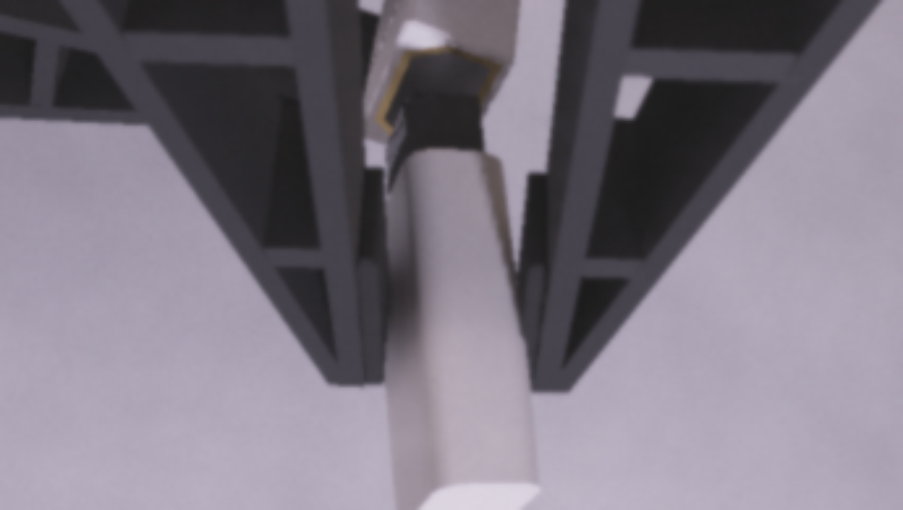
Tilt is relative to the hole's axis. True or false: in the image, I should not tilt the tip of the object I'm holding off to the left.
True
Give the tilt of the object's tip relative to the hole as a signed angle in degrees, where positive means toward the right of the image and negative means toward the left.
-12°
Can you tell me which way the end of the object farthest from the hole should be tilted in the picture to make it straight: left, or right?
Left
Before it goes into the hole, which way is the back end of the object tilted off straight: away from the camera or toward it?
The back end is tilted 12° away from the camera.
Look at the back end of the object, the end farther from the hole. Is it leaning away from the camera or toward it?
Away
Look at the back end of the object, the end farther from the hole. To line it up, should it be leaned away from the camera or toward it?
Toward it
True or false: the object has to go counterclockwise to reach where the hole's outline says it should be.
False.
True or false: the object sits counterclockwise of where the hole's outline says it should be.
True.
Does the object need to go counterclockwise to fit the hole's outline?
No
